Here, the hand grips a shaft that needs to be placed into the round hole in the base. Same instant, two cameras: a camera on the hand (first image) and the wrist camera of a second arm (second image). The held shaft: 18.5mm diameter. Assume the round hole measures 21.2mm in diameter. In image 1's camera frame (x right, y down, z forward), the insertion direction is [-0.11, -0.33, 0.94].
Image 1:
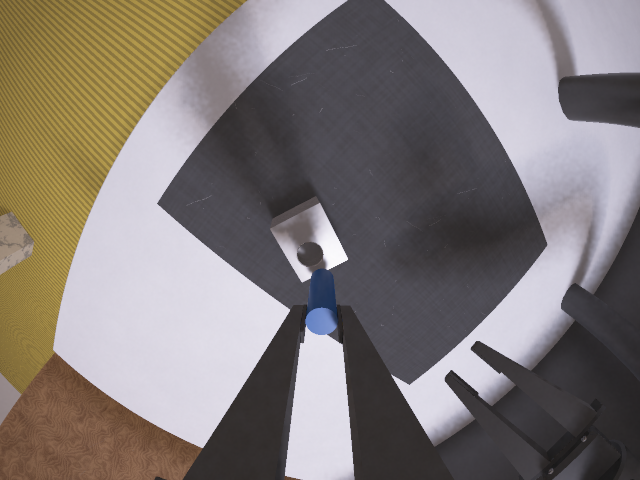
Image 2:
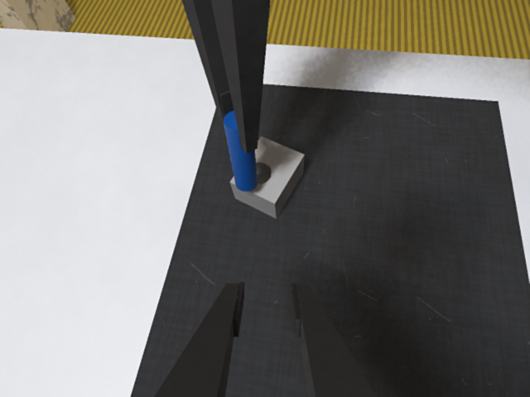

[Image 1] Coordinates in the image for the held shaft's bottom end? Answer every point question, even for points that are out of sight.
[322, 279]
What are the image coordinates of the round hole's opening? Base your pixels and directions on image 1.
[310, 254]
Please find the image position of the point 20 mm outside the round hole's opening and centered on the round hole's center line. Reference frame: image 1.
[312, 264]
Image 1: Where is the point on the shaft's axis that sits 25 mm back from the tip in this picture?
[322, 292]
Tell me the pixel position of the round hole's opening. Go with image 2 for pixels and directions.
[259, 172]
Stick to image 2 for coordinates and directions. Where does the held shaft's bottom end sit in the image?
[246, 182]
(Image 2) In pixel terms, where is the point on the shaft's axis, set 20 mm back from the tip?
[244, 166]
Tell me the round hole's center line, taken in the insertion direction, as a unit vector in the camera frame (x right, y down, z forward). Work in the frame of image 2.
[0.07, 0.45, 0.89]
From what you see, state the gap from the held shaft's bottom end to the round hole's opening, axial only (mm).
12.8
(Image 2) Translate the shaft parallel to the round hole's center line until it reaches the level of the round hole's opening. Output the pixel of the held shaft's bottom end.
[248, 189]
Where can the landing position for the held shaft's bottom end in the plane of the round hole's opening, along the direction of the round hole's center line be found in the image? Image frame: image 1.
[320, 272]
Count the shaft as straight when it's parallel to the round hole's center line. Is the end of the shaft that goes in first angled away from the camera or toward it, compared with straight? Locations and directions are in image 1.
away
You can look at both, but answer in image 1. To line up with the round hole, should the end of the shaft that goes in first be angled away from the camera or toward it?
toward
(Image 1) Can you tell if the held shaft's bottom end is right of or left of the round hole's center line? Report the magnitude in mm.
5.2 mm right
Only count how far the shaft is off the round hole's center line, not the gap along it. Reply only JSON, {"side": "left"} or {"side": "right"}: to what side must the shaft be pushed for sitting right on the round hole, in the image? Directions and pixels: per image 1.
{"side": "left"}
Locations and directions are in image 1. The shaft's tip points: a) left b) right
b
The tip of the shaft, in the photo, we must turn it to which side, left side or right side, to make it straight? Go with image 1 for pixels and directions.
left
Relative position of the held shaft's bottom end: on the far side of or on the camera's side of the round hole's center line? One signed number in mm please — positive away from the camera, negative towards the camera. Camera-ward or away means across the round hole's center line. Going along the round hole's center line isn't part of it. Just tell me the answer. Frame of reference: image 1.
17.9
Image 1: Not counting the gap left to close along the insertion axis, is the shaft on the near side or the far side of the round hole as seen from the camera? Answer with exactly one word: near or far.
far
